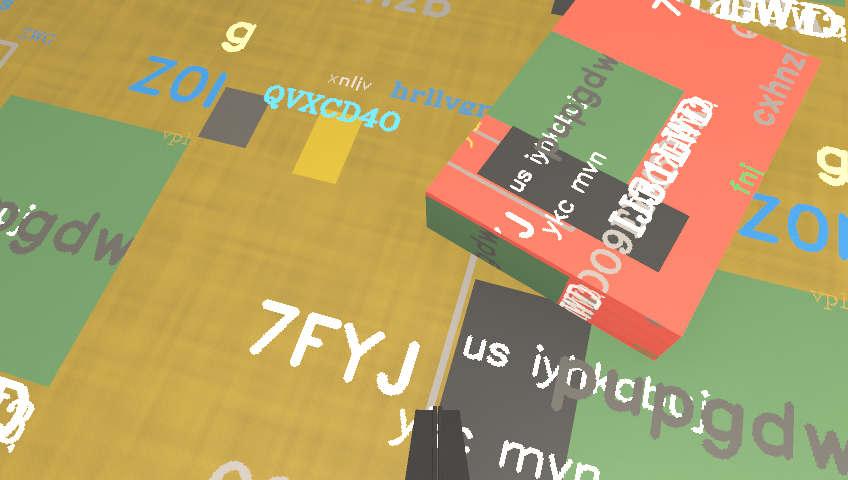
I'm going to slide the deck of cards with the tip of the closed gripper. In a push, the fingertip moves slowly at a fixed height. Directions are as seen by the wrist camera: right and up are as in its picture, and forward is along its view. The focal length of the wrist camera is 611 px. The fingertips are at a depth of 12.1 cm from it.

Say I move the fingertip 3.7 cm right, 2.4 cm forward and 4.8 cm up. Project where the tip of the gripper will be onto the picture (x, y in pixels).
(591, 192)

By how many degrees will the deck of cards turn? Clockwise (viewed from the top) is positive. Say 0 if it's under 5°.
0
